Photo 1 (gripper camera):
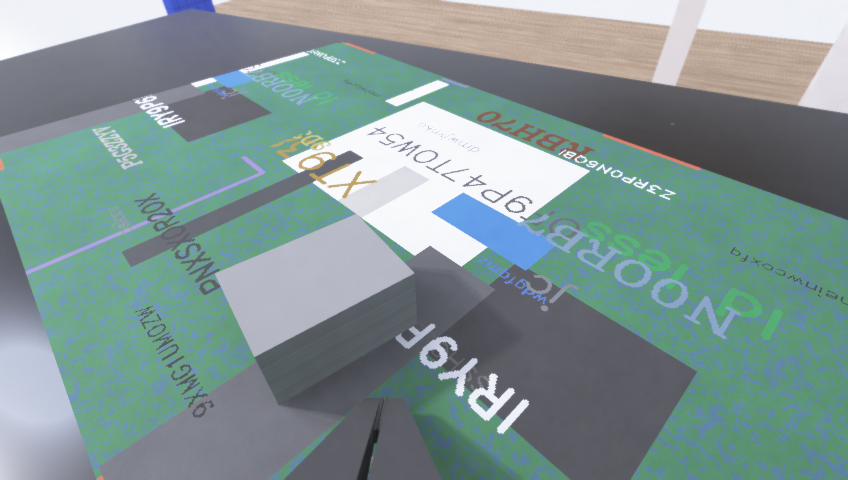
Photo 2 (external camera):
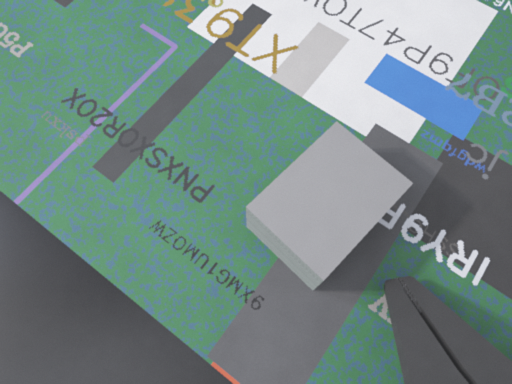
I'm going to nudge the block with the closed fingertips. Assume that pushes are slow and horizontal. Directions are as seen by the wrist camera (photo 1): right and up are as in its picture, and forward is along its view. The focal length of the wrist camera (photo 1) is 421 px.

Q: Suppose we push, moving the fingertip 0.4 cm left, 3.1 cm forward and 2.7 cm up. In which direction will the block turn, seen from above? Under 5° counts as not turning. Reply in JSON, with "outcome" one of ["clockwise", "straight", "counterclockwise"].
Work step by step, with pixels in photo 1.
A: The push goes from (384, 402) to (382, 308).
In photo 1, it goes mostly up.
The center of mass is at (321, 300). Projected to the push's height, it's at (325, 314).
The push's line passes right of the center of mass.
Pushing up, right of the center of mass, turns it counterclockwise.
Answer: {"outcome": "counterclockwise"}

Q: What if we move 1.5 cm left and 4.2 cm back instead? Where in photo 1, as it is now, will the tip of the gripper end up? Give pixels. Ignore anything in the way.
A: (304, 470)
